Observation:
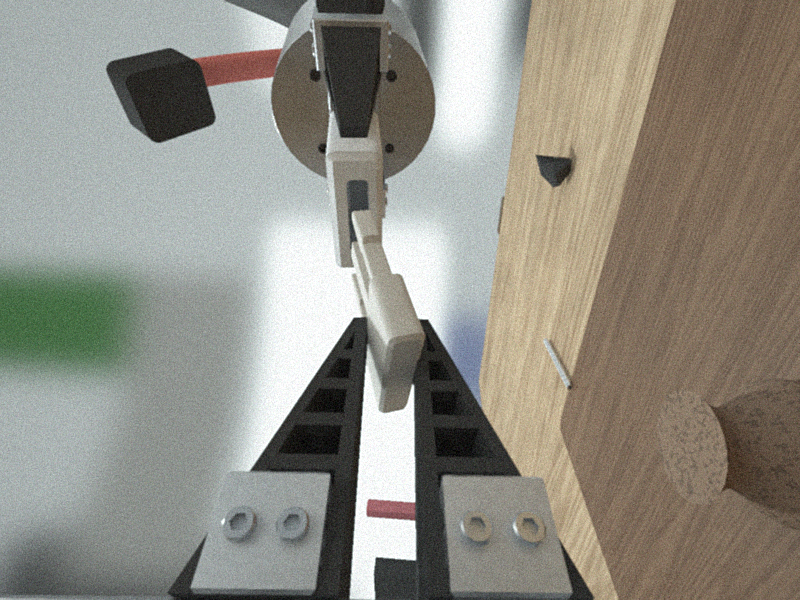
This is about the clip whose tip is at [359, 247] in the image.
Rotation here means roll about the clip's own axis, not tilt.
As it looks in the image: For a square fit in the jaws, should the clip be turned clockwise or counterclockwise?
Counterclockwise
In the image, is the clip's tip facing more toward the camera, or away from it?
Away
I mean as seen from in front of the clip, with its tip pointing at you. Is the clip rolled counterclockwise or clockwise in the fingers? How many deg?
Counterclockwise, 4.2 degrees
